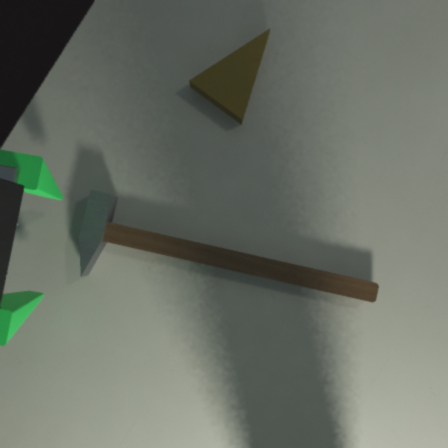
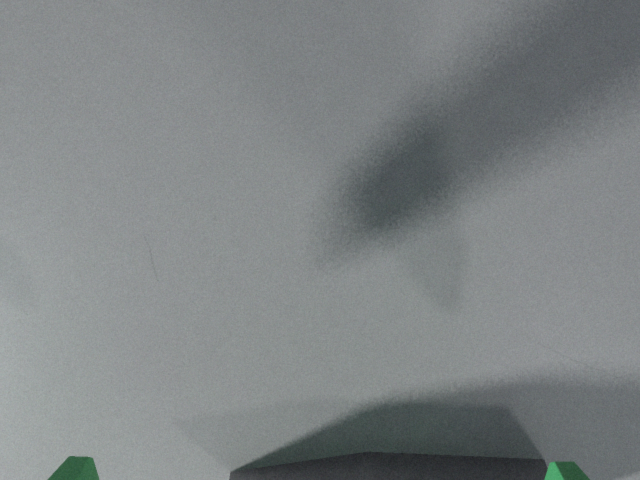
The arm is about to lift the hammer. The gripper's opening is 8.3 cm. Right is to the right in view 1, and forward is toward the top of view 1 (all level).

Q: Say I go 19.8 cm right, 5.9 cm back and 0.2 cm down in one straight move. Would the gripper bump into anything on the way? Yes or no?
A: No
